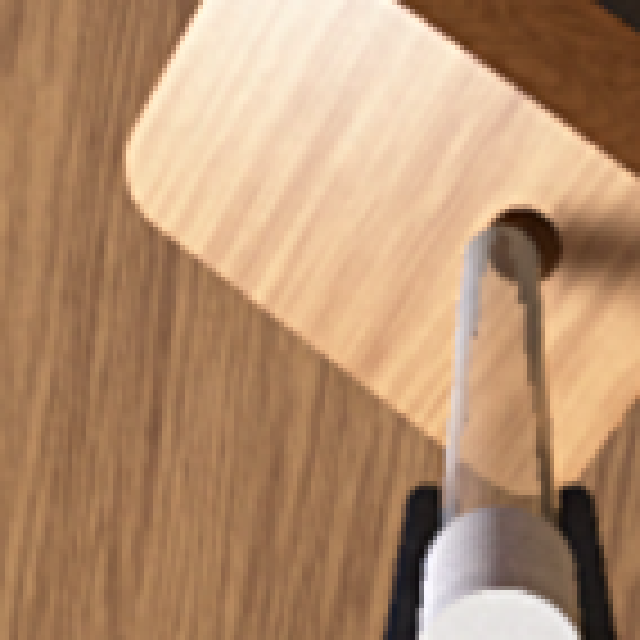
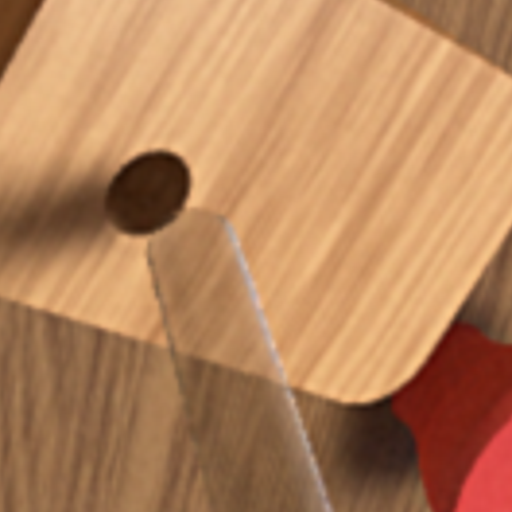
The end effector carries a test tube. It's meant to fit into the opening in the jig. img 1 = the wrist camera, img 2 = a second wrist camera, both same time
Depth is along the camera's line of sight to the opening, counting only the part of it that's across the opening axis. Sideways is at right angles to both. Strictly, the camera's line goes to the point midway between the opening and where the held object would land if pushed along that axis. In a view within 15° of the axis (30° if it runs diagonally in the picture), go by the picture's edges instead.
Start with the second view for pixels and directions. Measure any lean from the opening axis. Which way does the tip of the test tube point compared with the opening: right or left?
Right
